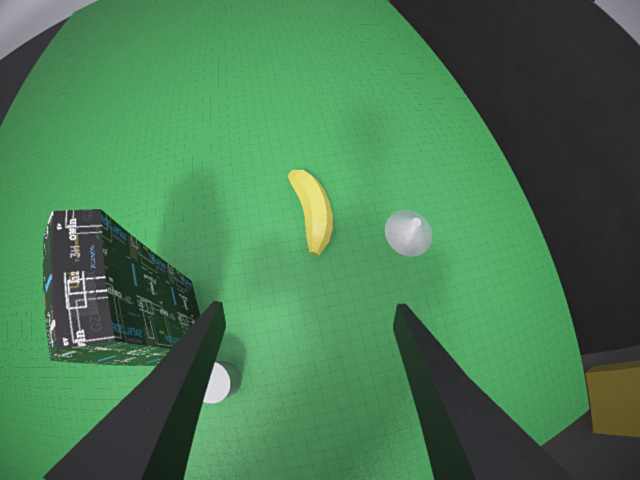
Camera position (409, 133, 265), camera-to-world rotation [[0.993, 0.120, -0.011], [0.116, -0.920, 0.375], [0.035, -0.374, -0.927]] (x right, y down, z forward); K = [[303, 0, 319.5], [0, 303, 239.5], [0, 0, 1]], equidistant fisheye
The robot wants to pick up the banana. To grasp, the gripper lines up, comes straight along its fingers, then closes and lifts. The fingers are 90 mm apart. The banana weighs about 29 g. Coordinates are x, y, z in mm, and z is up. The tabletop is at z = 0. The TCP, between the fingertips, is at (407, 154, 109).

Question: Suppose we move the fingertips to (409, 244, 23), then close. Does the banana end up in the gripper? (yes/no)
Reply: no

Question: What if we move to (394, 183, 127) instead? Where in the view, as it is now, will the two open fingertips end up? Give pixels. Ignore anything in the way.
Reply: (204, 246) and (383, 249)

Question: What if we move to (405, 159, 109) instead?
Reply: (223, 303) and (392, 305)
